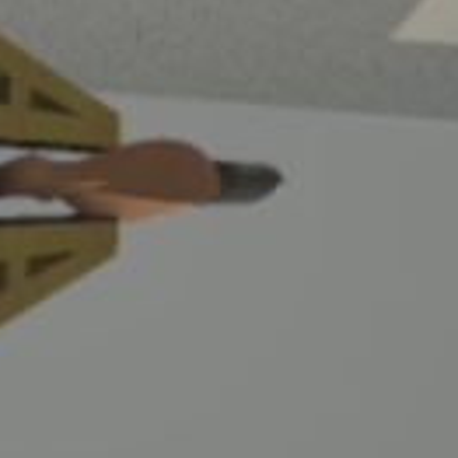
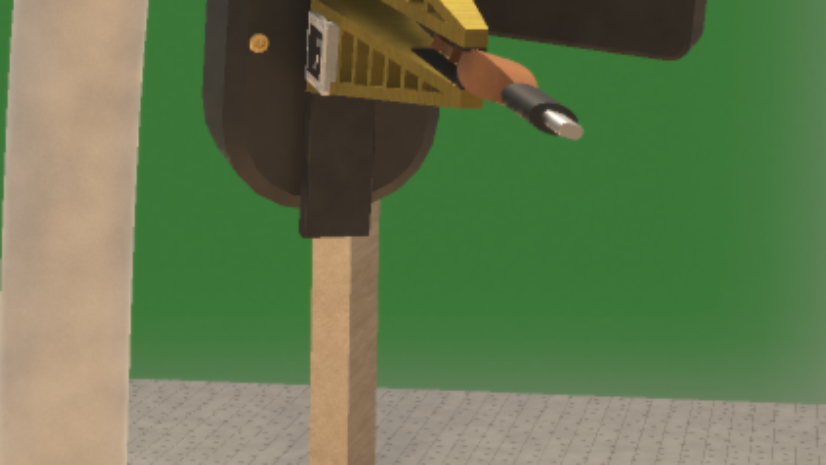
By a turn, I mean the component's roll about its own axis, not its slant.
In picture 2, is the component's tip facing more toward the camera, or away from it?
Toward

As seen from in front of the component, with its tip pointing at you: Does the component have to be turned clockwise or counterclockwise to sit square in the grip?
Counterclockwise
